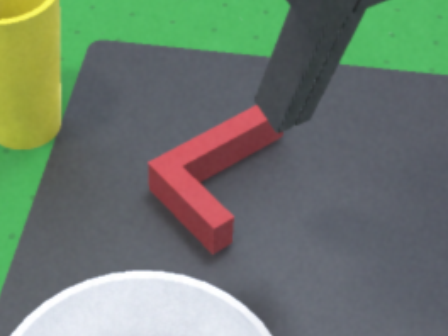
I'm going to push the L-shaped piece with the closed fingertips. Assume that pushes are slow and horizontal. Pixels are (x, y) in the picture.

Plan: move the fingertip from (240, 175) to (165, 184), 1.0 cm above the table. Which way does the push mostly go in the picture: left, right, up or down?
left

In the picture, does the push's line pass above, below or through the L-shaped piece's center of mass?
Below it

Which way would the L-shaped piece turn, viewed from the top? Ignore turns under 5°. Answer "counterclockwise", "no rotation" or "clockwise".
clockwise
